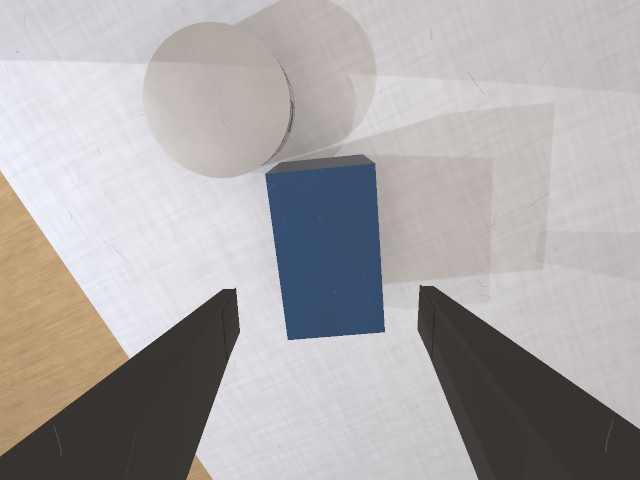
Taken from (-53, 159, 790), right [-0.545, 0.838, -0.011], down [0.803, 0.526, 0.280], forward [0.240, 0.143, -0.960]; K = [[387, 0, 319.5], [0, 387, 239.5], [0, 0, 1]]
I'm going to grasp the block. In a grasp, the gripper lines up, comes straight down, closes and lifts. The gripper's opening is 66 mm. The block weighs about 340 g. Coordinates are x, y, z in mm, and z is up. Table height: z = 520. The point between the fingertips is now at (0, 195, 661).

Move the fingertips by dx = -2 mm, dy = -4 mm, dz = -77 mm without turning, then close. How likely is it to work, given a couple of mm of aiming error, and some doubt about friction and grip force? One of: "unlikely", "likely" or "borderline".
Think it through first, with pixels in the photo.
Open fingertips: (264, 241) and (383, 238)
Their height above the table: 64 mm
Way in: clear.
The fingers overlap it by 5 mm from their tips.
Width at the pads: 57 mm
Once gripped, the pads press on it about 5° from head-on.
Weight: about 340 g
Center of mass: (328, 240), 9 mm horizontally from the middle of where it's gripped
The pads can hold that.
Answer: likely
